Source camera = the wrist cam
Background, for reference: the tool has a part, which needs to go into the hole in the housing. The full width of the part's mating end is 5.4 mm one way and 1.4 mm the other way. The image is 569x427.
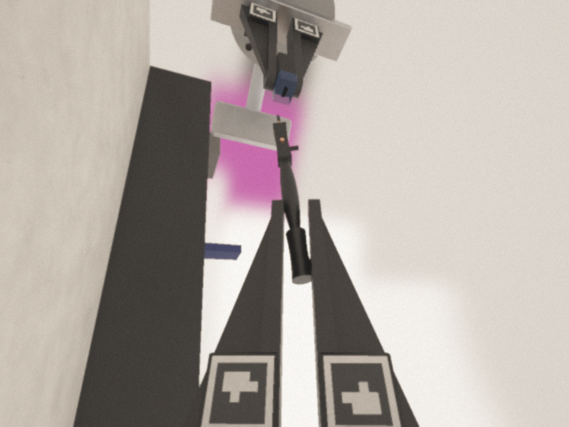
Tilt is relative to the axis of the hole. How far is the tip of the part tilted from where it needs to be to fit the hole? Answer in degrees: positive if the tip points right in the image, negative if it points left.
-4°
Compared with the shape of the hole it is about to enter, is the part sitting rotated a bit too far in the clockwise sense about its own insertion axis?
No
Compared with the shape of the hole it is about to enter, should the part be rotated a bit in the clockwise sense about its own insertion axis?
Yes
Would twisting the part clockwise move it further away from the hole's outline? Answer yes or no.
No
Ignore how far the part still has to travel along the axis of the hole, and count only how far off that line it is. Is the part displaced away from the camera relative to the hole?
Yes
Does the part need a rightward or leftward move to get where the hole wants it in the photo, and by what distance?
Rightward, 3.9 mm
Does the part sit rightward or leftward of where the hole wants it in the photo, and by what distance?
Leftward, 3.9 mm
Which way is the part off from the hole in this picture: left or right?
left
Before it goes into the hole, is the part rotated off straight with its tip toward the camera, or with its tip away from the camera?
It's rotated with its tip toward the camera.
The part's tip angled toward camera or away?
toward
